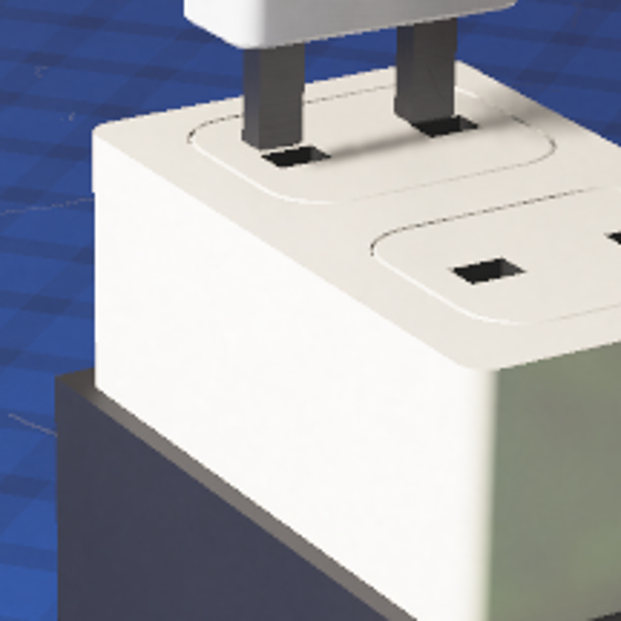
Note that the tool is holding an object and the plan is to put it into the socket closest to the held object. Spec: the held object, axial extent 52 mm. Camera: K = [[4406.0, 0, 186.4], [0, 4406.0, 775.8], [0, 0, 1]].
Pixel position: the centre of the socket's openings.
(371, 141)
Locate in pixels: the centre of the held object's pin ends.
(348, 131)
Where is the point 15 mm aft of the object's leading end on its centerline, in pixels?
(352, 14)
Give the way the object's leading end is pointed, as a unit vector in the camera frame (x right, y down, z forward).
[-0.01, 0.89, 0.45]
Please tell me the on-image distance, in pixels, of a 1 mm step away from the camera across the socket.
2.8
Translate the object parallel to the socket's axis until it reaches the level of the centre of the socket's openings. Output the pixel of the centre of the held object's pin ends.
(348, 153)
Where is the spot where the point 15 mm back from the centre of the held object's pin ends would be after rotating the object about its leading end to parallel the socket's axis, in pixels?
(350, 15)
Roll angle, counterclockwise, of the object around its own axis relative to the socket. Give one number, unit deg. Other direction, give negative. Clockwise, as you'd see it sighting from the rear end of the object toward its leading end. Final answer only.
0
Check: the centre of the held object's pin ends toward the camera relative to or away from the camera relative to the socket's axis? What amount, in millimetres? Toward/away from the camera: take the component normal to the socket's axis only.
toward, 4 mm
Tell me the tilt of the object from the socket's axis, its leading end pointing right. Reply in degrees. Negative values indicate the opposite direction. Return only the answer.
-1
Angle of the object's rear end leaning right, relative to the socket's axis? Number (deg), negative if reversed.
1
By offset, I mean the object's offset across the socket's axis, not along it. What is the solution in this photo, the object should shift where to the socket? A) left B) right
B
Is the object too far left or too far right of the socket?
left
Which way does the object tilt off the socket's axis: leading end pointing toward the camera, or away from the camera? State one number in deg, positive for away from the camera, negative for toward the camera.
-1
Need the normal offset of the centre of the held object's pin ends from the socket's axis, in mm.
5 mm
